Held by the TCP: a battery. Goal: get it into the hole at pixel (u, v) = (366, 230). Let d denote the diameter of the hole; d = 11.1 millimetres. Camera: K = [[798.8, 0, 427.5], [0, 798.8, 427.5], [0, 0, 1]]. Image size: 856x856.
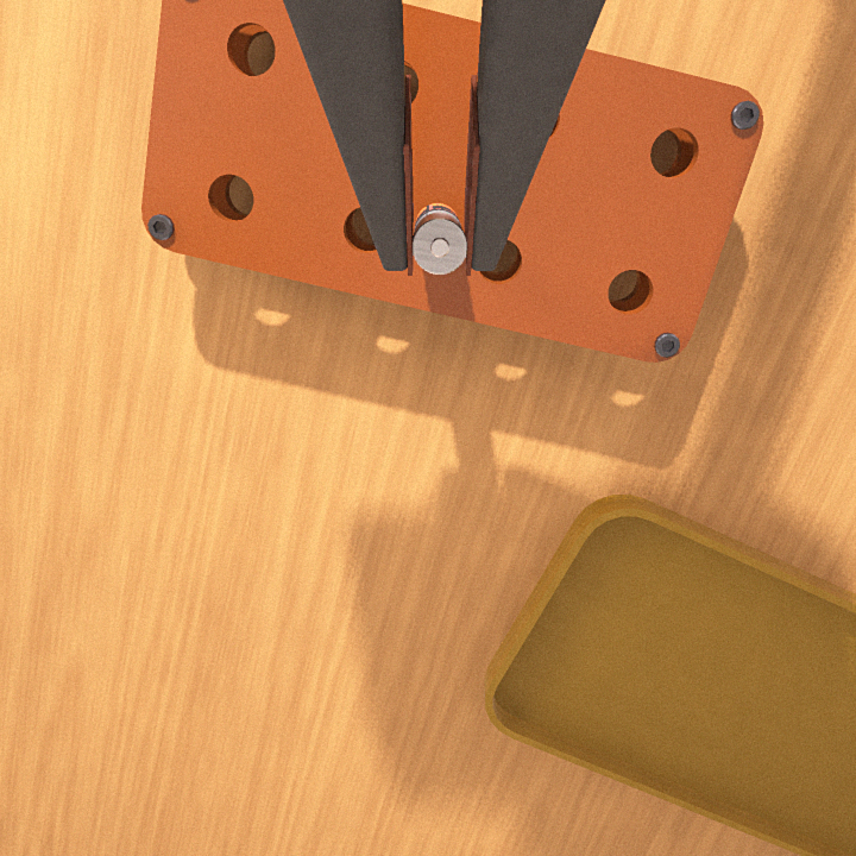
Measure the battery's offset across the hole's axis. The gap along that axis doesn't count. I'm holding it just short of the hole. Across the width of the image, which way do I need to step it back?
To the left.
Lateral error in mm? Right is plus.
17.3 mm
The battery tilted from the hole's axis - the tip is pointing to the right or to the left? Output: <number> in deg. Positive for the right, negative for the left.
-1.9
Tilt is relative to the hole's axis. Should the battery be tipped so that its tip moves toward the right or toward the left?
Its tip should move toward the right.
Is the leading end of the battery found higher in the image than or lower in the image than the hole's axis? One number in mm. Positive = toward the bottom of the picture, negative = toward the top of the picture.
-1.3
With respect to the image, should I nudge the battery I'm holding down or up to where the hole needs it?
down
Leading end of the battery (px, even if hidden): (437, 225)
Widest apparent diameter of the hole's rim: 47 px
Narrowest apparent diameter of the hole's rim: 45 px
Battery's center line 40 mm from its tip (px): (439, 244)
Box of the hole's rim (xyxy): [343, 206, 388, 253]
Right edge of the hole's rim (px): (388, 230)
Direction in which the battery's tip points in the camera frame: [0.00, -0.33, 0.94]
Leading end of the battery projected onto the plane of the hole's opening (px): (437, 224)
